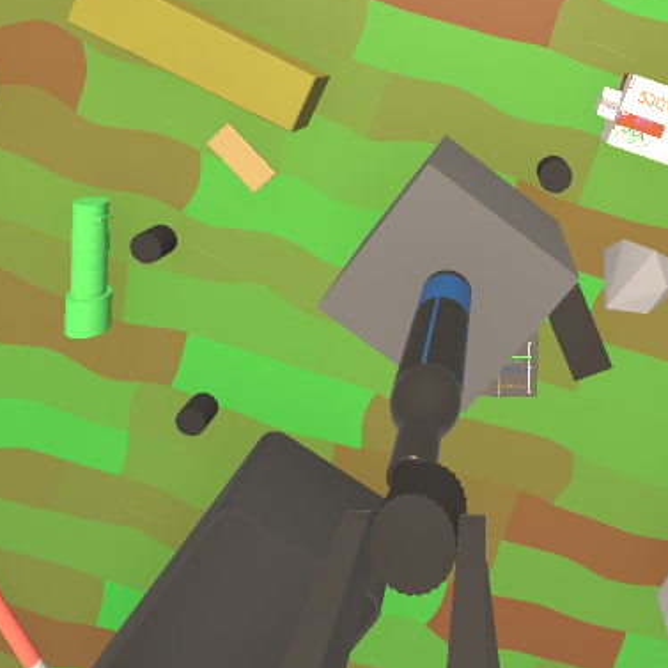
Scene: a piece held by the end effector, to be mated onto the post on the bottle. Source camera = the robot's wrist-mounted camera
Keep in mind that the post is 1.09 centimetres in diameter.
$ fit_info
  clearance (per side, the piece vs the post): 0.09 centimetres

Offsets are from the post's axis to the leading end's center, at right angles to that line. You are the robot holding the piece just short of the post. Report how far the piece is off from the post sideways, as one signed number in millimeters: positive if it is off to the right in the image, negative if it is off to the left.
+4.5 mm

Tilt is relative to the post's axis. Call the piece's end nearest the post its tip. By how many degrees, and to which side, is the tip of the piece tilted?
9° to the right

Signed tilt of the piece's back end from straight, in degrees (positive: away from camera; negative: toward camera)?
-18°

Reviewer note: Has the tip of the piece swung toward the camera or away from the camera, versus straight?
The tip has swung 18° away from the camera.

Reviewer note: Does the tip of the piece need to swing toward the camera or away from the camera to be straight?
The tip needs to swing 18° toward the camera.

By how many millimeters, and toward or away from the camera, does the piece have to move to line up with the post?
0.8 mm away from the camera.

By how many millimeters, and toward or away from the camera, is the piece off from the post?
0.8 mm toward the camera.
